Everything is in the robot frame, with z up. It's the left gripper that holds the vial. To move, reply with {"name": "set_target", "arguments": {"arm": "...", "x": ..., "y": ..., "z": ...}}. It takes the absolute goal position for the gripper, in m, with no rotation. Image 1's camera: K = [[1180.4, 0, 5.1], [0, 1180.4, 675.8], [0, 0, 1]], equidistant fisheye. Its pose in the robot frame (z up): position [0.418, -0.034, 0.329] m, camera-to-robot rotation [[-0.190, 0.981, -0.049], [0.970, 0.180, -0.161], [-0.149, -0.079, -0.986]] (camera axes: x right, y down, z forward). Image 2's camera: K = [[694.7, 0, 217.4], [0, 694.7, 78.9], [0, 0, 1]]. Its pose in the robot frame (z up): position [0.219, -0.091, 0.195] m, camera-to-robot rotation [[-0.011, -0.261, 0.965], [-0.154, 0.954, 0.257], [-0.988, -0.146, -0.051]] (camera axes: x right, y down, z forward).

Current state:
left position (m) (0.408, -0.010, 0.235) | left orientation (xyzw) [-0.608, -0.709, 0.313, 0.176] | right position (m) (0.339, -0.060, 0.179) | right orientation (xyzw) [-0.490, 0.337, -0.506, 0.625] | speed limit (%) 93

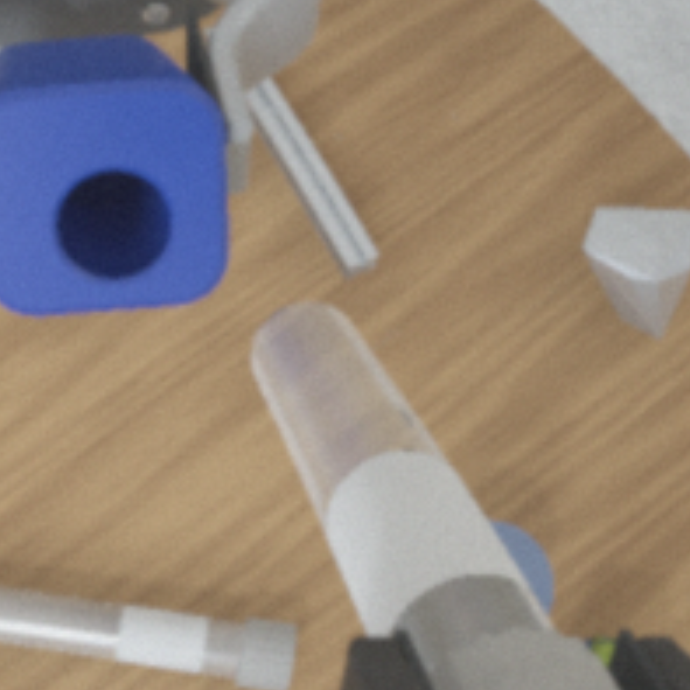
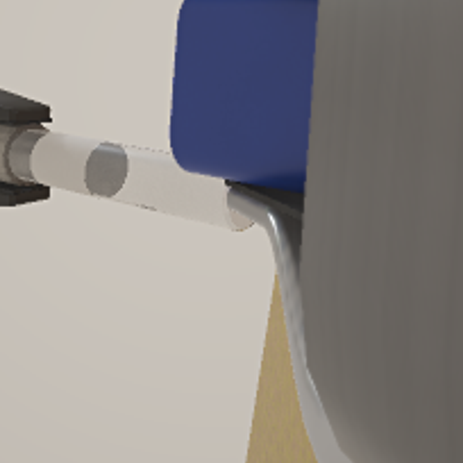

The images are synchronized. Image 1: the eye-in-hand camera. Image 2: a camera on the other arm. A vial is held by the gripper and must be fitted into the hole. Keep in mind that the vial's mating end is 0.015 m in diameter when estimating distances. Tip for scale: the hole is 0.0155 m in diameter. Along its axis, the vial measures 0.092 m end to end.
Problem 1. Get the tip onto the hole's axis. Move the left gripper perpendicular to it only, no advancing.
{"name": "set_target", "arguments": {"arm": "left", "x": 0.402, "y": -0.036, "z": 0.248}}
